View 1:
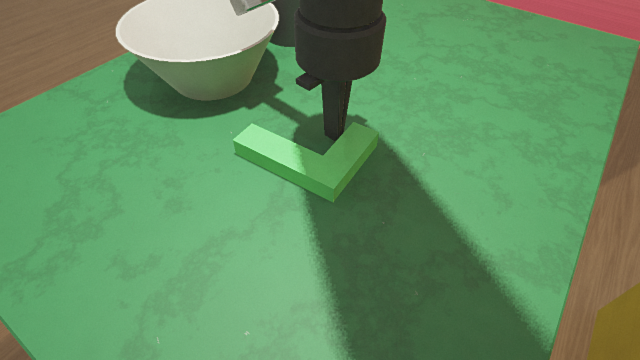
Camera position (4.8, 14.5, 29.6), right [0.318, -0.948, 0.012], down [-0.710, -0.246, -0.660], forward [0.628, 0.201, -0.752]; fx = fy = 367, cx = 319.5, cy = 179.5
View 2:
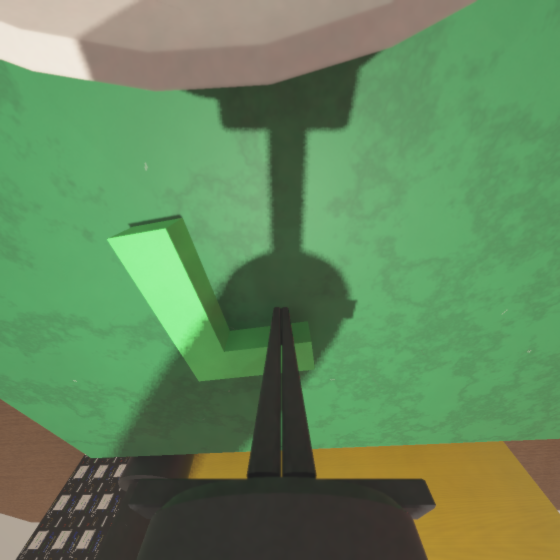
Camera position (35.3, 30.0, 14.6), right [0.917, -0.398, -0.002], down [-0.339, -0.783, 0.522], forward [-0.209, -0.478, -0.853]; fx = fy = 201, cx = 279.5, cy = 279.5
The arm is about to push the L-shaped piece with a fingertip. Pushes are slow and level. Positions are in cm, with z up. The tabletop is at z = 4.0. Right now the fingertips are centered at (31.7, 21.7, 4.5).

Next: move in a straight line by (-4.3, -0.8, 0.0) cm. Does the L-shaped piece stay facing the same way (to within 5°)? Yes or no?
No
